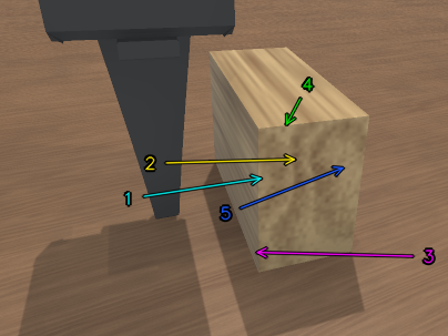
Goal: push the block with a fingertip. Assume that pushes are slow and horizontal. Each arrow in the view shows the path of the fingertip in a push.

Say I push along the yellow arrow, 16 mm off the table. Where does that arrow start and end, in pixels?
From [166, 162] to [294, 159]

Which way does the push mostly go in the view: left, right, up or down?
right

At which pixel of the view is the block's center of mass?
[274, 143]

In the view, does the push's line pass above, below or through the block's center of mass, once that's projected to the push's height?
Above it

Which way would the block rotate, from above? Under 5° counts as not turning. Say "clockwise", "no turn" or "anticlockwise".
clockwise
